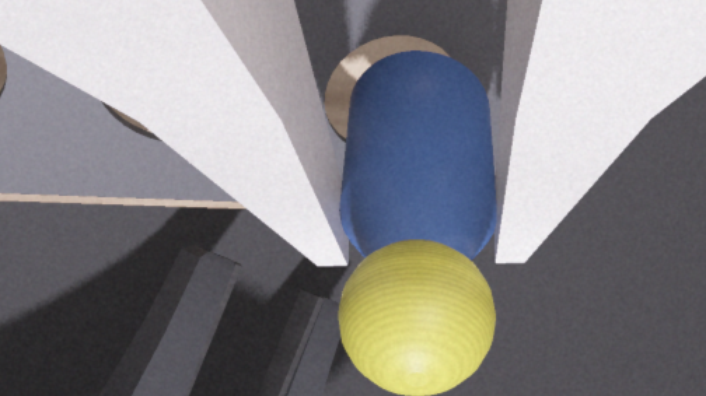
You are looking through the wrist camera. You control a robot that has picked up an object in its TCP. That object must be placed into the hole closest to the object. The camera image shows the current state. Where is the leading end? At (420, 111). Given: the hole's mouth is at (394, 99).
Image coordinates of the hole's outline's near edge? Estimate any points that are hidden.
(372, 40)
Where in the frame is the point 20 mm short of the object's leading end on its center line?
(419, 202)
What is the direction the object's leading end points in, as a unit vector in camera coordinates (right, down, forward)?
[-0.05, -0.79, 0.61]
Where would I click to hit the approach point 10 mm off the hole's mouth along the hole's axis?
(410, 141)
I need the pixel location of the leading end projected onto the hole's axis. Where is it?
(400, 114)
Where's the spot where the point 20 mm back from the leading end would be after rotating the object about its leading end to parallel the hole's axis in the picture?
(455, 201)
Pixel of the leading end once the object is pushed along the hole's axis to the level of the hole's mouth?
(414, 97)
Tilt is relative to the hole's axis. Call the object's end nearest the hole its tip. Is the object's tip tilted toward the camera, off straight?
No.
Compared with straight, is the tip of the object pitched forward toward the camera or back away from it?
The tip is pitched back away from the camera.
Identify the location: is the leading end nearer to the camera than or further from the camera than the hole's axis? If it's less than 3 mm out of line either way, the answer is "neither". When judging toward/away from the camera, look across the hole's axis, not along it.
neither
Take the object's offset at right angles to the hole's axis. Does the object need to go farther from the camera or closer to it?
Closer to the camera, by 0.9 mm.
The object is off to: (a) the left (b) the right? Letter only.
b
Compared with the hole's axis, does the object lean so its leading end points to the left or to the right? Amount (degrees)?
13° right
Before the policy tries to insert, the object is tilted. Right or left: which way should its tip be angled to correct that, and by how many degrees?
Left, 13 degrees
